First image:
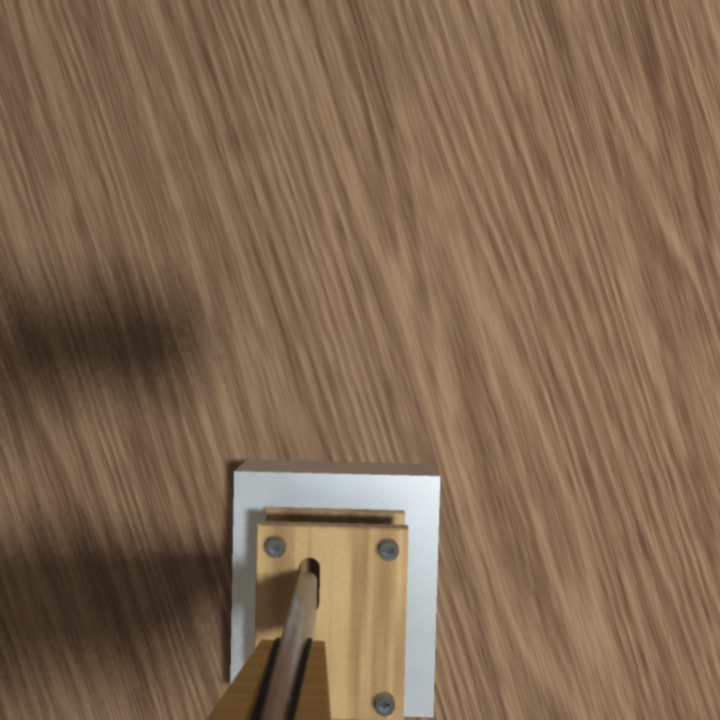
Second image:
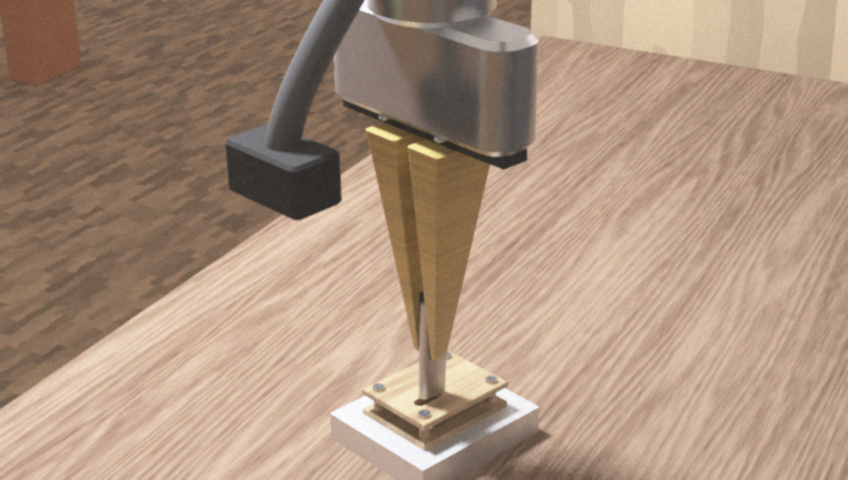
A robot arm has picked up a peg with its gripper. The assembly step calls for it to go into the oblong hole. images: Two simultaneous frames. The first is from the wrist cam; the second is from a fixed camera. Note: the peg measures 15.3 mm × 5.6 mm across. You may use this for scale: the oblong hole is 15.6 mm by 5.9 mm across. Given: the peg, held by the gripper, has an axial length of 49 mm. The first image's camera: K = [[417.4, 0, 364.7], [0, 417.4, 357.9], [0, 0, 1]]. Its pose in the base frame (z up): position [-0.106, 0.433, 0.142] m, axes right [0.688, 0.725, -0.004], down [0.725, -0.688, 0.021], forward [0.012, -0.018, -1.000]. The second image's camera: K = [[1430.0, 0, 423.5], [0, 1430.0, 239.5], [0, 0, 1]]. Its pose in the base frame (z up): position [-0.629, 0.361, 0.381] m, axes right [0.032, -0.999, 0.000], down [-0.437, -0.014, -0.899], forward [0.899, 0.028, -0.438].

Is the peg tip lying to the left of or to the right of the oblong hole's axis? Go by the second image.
Right

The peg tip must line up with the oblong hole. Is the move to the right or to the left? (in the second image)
Left
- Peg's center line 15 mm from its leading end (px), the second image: [432, 366]
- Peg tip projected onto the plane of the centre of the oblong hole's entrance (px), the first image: [307, 593]

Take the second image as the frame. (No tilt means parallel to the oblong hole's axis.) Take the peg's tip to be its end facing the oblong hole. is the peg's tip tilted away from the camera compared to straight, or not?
no

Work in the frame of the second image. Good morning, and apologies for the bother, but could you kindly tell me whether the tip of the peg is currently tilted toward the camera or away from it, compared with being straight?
Toward
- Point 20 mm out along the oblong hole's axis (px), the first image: [296, 634]
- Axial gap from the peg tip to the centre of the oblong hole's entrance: 1.3 mm
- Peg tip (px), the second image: [431, 394]
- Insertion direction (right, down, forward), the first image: [0.00, -0.02, 1.00]
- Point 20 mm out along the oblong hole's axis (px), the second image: [427, 361]
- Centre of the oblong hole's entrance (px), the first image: [309, 585]

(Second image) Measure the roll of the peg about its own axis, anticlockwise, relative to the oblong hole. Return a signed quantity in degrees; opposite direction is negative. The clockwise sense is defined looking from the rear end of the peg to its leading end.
0

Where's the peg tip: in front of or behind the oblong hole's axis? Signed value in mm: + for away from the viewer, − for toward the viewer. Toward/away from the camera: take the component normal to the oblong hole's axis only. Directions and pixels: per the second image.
1.4

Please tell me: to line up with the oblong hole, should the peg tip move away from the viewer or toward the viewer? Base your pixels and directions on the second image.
Toward
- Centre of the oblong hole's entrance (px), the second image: [427, 398]
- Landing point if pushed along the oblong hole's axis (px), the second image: [431, 397]
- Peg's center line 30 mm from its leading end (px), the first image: [286, 689]
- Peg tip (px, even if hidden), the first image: [307, 596]
